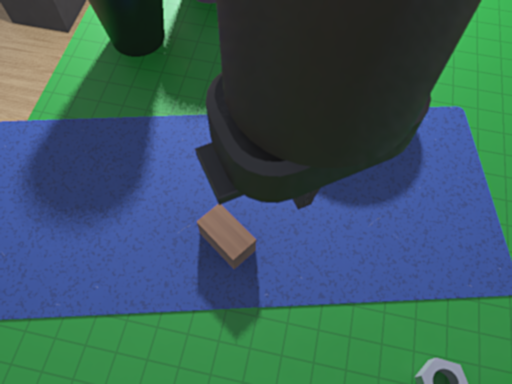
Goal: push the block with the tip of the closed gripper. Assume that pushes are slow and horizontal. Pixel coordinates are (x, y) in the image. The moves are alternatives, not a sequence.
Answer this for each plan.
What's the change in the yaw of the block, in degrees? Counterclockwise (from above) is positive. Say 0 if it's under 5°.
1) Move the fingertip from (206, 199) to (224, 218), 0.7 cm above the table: -17
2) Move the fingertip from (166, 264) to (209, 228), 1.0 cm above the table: -27
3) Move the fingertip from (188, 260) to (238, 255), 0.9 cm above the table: 35
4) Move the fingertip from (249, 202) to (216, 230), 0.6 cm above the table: 44
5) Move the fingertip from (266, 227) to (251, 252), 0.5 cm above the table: -28
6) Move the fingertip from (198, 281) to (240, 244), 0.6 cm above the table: 50
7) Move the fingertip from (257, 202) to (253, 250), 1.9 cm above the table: -20
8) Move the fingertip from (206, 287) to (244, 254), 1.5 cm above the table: 34
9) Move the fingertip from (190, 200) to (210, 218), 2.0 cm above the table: 0
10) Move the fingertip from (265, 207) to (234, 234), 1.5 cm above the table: -19
